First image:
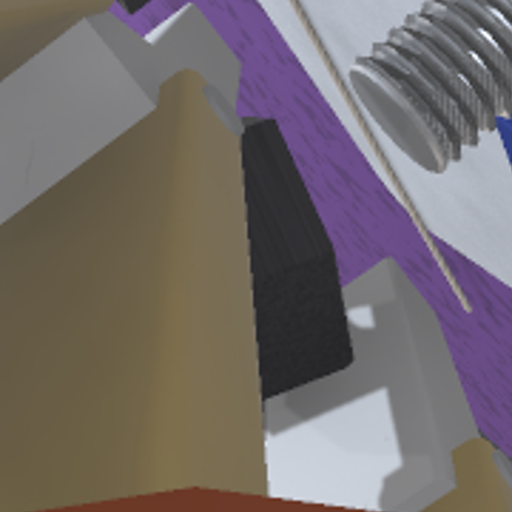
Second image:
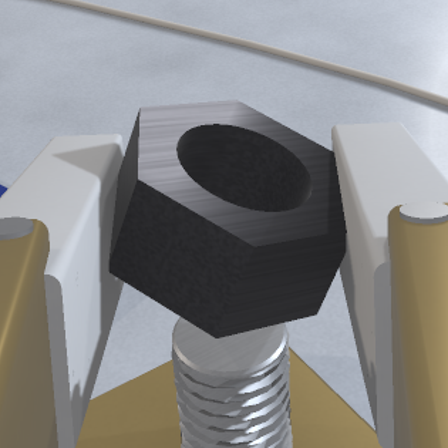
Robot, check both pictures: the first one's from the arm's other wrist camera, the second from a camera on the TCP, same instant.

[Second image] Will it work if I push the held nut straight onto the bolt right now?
No. Tilt the held nut's back end 21 degrees left, pivoting on its leading end. Move the held nut 2 mm right and 4 mm away from the camera. Then push it straight on.
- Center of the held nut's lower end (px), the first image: x=297, y=233
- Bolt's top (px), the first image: x=393, y=121
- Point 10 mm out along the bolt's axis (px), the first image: x=323, y=179
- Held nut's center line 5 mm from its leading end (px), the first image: x=253, y=249
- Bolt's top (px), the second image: x=229, y=331
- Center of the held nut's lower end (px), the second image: x=210, y=254
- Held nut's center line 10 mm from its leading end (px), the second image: x=235, y=189
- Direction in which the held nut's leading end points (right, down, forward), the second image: [-0.30, 0.84, 0.45]
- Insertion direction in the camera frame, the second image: [0.06, 0.88, 0.46]
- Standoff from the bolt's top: 16 mm
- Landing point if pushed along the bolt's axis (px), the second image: x=217, y=353
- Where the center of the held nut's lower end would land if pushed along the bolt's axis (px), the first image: x=413, y=134
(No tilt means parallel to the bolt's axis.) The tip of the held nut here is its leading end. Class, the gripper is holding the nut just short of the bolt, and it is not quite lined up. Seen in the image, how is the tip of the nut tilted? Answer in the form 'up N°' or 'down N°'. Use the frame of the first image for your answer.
down 20°
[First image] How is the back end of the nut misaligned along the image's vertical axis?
Tilted up
